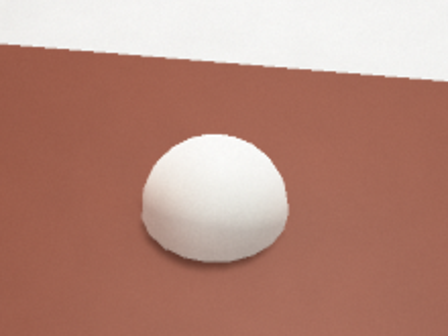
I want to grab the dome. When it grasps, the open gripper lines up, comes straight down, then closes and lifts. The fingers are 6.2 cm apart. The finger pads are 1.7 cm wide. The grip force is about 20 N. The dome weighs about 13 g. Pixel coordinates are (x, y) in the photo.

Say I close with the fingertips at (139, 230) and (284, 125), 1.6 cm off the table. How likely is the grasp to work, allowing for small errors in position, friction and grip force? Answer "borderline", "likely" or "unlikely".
unlikely
